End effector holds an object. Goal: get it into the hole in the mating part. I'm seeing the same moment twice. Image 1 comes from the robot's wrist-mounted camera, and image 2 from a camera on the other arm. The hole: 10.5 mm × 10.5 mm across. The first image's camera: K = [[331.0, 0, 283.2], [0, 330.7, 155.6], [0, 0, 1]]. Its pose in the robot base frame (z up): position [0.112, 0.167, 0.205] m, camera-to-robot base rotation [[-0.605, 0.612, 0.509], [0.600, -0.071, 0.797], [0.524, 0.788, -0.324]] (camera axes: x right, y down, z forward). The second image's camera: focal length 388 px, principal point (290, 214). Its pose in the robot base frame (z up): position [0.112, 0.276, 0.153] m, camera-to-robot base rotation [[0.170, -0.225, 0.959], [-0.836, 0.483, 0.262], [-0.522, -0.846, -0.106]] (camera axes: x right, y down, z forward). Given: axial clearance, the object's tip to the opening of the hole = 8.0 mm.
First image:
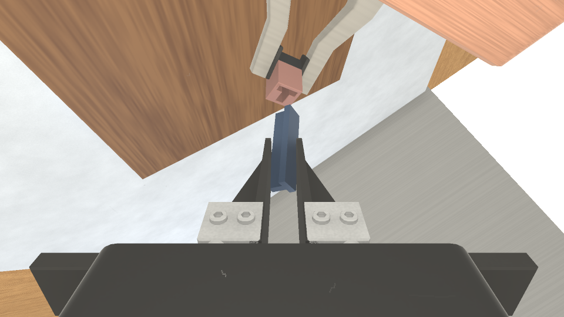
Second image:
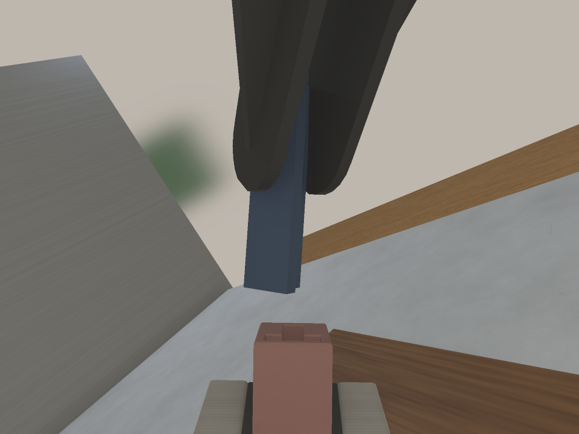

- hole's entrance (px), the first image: (283, 95)
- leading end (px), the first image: (286, 113)
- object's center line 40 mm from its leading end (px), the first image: (280, 181)
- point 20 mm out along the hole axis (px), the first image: (283, 126)
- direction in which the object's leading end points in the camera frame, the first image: [0.06, -0.84, 0.53]
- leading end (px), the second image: (278, 288)
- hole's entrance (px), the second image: (293, 331)
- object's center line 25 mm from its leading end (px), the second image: (286, 168)
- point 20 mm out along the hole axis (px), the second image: (294, 230)
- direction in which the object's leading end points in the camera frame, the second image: [-0.06, 1.00, -0.05]
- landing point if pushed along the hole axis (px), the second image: (278, 327)
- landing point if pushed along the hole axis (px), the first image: (286, 101)

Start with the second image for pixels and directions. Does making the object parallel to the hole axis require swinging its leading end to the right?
yes

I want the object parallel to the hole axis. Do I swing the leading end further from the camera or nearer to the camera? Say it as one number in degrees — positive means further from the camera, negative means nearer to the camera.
+2

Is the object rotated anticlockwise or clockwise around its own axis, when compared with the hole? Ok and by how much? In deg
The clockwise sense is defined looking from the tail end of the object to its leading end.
clockwise, 32°

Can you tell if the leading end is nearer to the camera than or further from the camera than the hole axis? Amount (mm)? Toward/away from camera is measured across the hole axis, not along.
further, 3.1 mm

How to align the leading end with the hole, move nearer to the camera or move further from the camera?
nearer
